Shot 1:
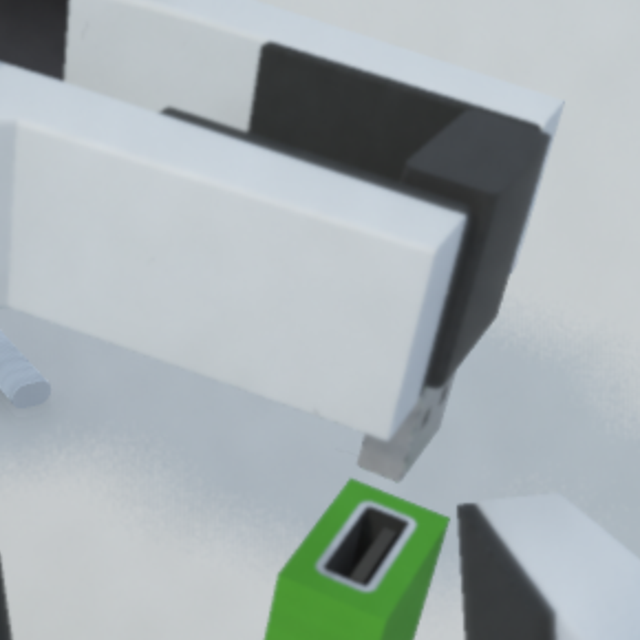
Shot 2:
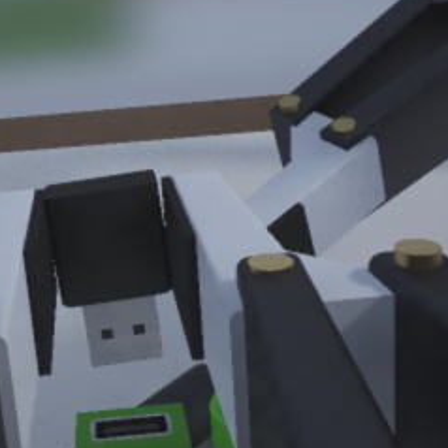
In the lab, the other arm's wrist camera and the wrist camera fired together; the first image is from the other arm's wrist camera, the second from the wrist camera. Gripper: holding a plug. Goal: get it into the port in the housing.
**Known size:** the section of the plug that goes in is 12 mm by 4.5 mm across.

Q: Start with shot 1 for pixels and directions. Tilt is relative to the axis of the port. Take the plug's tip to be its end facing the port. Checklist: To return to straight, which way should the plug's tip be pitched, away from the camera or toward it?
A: The tip should be pitched 3° away from the camera.

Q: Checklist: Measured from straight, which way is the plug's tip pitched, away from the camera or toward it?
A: The tip is pitched 3° toward the camera.

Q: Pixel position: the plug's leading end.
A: (398, 447)

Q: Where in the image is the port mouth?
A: (367, 545)

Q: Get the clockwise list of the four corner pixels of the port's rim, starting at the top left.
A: (367, 504), (410, 522), (367, 588), (321, 569)

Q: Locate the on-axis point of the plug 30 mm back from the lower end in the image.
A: (480, 155)

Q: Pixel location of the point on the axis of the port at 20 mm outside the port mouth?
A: (408, 383)

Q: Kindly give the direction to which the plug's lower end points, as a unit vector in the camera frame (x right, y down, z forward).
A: [-0.16, 0.81, 0.56]

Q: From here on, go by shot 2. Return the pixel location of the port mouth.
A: (130, 427)

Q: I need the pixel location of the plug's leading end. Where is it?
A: (127, 355)

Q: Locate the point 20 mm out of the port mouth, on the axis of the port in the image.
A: (120, 321)

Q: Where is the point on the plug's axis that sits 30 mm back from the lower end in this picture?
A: (100, 187)

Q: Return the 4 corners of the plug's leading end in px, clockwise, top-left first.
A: (91, 354), (161, 344), (163, 357), (92, 368)

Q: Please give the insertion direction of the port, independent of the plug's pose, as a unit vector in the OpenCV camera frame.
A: [0.10, 0.96, 0.25]

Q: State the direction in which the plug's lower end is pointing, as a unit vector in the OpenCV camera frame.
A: [0.15, 0.96, 0.25]

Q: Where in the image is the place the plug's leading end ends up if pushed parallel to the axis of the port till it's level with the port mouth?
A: (134, 424)

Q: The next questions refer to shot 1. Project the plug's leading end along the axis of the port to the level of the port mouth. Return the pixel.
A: (371, 551)

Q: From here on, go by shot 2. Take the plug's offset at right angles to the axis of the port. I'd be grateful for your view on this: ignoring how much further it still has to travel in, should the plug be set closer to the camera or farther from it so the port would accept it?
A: closer

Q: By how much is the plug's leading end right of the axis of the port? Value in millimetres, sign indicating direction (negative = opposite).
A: 1
